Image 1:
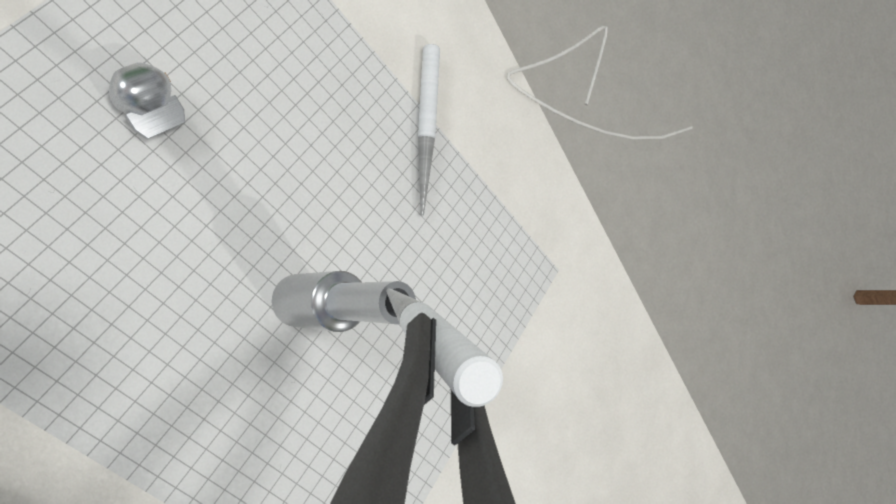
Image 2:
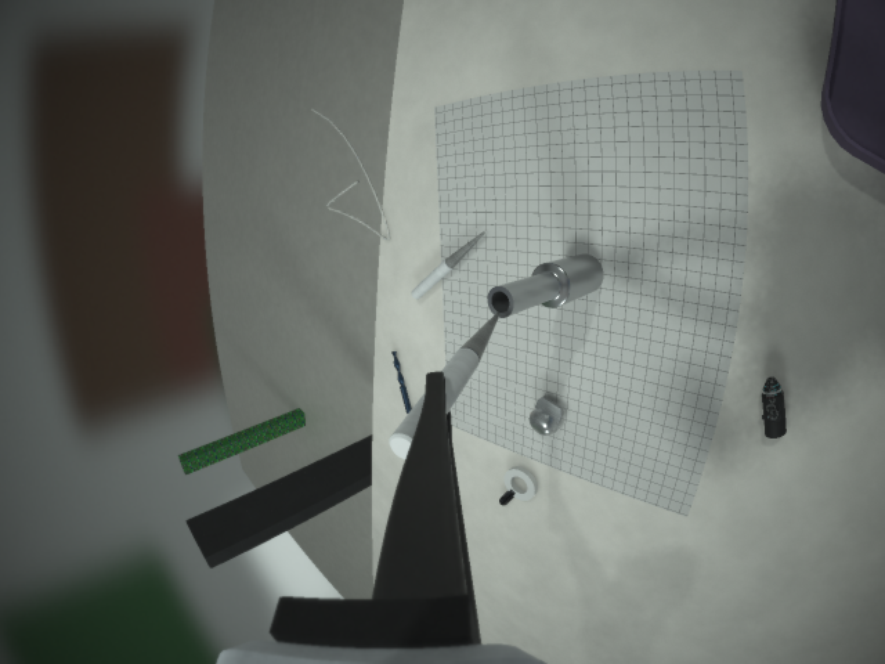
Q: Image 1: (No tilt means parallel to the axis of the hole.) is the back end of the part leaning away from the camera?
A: no
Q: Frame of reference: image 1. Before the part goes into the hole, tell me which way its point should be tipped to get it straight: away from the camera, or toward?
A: Toward
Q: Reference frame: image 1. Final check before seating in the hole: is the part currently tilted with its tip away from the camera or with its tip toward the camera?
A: It is tilted with its tip 19° away from the camera.
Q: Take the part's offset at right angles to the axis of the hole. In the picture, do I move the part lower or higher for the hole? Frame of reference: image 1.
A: Move it lower in the picture.
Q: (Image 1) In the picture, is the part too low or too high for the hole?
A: It's too high in the picture.
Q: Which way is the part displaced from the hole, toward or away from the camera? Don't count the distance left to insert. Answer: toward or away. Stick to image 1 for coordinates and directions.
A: toward
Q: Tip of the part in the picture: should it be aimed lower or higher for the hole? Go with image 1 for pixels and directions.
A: lower
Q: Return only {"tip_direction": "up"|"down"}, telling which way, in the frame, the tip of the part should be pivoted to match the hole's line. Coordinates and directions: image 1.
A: {"tip_direction": "down"}
